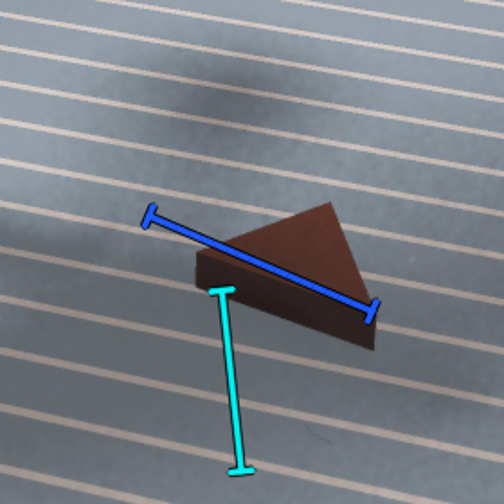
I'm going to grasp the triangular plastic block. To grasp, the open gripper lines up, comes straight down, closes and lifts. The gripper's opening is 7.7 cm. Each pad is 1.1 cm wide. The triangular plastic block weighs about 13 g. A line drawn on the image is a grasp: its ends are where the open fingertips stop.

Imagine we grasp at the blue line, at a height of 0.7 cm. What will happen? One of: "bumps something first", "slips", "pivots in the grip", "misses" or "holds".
bumps something first
